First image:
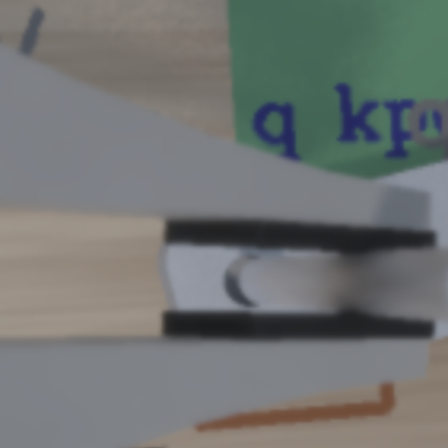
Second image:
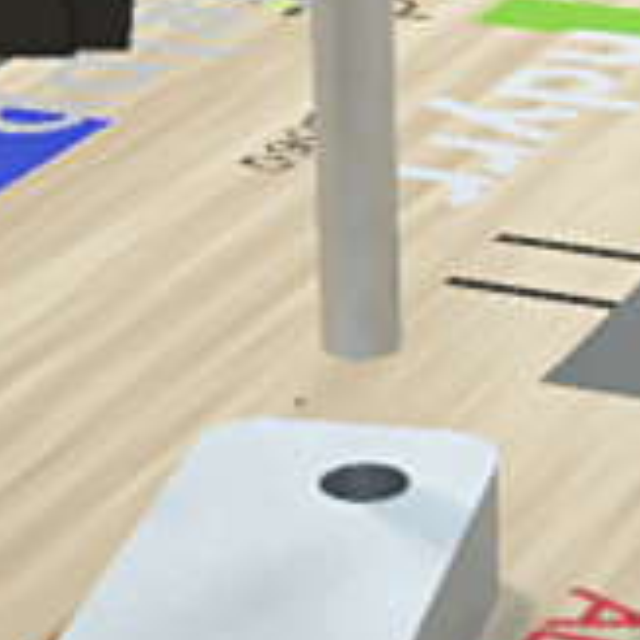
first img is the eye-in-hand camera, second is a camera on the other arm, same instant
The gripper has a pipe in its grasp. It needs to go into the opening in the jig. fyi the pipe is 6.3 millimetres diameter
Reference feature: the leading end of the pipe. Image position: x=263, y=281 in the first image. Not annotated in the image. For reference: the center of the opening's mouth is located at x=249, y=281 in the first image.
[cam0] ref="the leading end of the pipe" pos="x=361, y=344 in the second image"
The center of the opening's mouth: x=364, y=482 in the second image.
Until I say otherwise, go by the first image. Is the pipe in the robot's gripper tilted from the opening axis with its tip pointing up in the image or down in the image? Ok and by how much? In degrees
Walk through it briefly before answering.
Tip at x=263, y=281
50 mm back along its center line: x=338, y=282
If it were straight, that would be at x=338, y=283
The difference has a component of 1.1 px up in the image
At about 9.21 px/mm, that's 1.1 / 9.21 = 0.1 mm
Its tail end leans asin(0.1 / 50) = 0° that way
=> 0 deg
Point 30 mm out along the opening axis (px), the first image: x=287, y=282
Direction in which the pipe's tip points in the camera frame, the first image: [-0.36, 0.00, 0.93]
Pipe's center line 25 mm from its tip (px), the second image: x=353, y=36
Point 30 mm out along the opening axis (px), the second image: x=354, y=123
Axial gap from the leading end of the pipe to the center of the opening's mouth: 11.8 mm
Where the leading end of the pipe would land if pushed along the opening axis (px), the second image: x=365, y=482
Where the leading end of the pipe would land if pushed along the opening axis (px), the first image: x=249, y=280
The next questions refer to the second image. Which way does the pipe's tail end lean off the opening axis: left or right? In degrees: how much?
0 deg
